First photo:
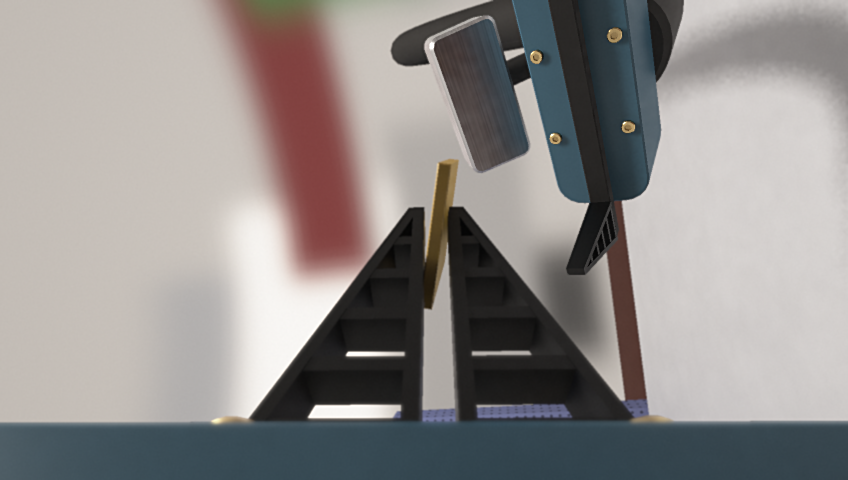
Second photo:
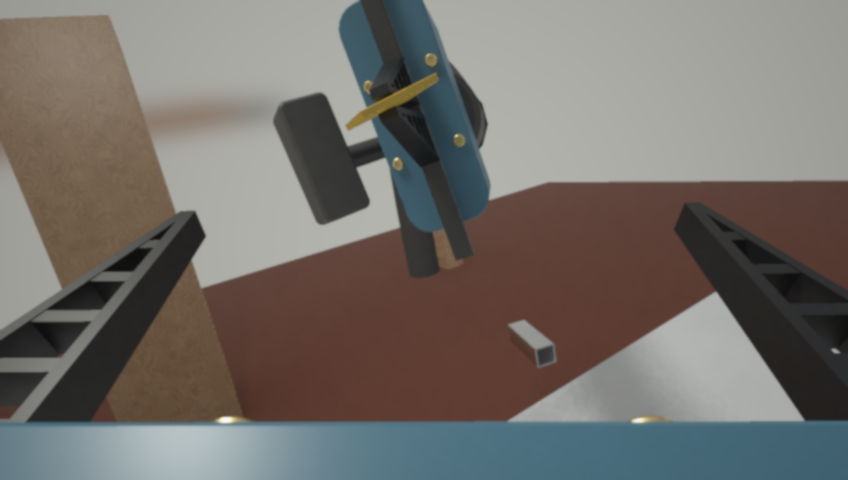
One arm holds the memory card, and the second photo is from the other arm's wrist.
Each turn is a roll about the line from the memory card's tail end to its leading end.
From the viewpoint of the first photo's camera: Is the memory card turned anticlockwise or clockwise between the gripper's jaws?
Clockwise

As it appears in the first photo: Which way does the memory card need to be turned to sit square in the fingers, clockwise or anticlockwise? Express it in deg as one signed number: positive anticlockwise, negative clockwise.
+8

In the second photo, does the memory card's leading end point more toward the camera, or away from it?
Toward
